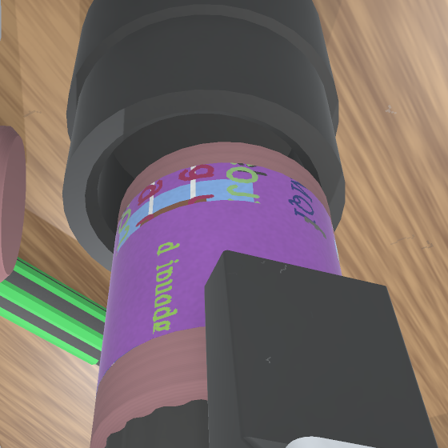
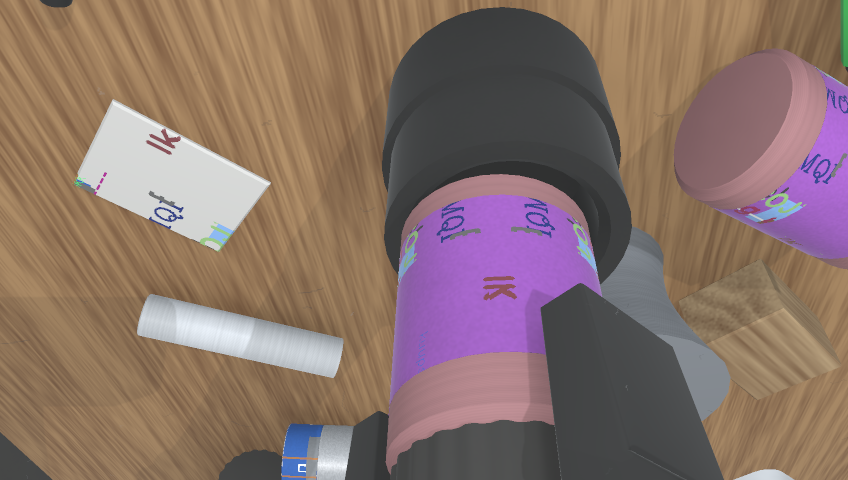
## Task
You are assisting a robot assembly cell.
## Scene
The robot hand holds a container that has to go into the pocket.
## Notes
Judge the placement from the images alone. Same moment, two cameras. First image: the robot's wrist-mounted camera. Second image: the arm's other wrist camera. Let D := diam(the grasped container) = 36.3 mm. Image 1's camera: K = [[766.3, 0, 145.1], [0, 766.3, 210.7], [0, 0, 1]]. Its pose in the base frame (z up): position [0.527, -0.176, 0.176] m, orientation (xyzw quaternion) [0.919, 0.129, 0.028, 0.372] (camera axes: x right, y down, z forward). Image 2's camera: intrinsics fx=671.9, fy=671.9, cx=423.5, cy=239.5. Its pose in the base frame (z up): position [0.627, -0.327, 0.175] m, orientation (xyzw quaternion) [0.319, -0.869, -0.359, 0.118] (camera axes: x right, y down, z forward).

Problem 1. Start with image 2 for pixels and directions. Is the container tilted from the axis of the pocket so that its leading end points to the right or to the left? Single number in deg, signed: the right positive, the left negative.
0
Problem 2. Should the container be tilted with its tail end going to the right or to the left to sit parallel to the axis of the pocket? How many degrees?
0 degrees
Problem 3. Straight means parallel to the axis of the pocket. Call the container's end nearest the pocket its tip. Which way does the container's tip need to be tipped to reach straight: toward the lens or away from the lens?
Away from the lens, by 2°.
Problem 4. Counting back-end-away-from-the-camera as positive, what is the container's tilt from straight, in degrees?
2 degrees
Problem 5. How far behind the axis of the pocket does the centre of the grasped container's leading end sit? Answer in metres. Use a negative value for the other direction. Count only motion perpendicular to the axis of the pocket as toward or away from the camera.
-0.0029
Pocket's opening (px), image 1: (202, 206)
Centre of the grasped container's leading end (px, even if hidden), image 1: (222, 218)
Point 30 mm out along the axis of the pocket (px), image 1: (204, 346)
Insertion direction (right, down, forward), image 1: [0.04, -0.69, 0.72]
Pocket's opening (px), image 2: (506, 240)
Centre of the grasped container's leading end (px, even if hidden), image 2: (493, 237)
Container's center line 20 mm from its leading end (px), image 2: (498, 319)
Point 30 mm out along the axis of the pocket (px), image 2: (517, 364)
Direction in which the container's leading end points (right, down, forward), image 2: [0.03, -0.72, 0.69]
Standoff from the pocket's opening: 0.0018 m
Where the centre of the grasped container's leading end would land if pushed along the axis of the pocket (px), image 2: (493, 231)
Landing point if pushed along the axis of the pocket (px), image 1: (222, 211)
